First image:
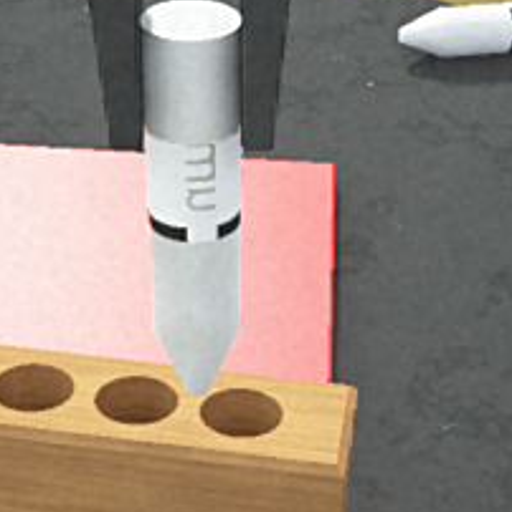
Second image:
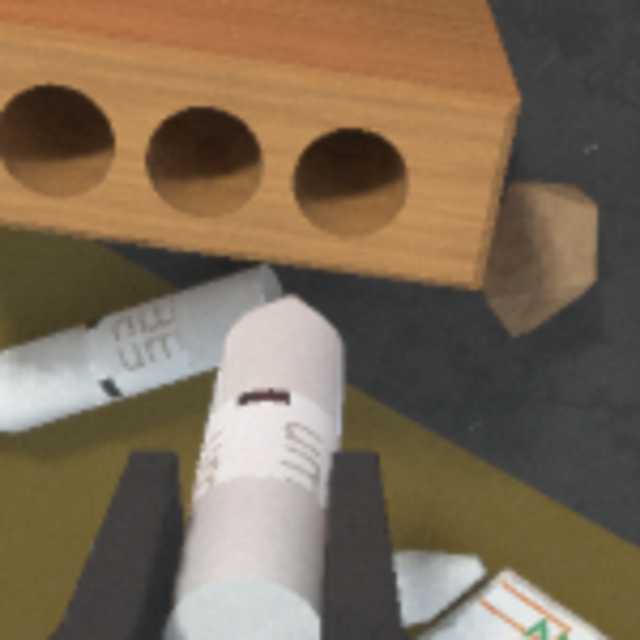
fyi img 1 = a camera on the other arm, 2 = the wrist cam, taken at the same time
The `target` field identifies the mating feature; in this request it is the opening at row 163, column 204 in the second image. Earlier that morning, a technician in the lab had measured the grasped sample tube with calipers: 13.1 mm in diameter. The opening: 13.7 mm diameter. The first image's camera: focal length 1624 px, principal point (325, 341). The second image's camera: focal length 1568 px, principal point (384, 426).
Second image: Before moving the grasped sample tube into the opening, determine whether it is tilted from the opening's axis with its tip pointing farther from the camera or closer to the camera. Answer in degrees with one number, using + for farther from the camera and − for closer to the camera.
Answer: -1

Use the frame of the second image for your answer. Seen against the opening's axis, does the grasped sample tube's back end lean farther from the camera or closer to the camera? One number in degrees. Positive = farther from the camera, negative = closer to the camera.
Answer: 1

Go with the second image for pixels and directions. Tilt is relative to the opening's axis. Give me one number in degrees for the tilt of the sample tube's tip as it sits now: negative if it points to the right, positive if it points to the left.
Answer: -2°

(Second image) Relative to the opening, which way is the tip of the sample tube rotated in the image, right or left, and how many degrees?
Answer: Right, 2 degrees

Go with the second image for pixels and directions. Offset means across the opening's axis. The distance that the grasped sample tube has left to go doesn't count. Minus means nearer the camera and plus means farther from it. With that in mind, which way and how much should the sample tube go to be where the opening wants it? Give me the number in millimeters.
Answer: -11.9 mm

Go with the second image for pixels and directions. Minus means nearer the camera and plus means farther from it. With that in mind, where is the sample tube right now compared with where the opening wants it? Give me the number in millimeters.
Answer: +11.9 mm
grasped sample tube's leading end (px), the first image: (198, 390)
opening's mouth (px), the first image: (136, 399)
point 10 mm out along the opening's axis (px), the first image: (137, 349)
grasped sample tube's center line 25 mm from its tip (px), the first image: (195, 250)
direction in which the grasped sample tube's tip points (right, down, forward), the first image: [-0.03, 0.82, 0.57]
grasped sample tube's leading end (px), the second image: (290, 309)
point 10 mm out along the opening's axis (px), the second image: (199, 195)
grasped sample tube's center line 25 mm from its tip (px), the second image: (275, 421)
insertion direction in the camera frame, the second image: [-0.04, -0.50, 0.87]
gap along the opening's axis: 11.8 mm
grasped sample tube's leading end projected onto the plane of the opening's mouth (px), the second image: (292, 267)
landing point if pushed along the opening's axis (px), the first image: (196, 451)

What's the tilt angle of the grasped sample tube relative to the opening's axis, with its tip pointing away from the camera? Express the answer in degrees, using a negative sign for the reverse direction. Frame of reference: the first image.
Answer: 1

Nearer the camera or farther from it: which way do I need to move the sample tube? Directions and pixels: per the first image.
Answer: Farther from it.

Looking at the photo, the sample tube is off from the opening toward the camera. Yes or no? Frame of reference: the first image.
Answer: Yes
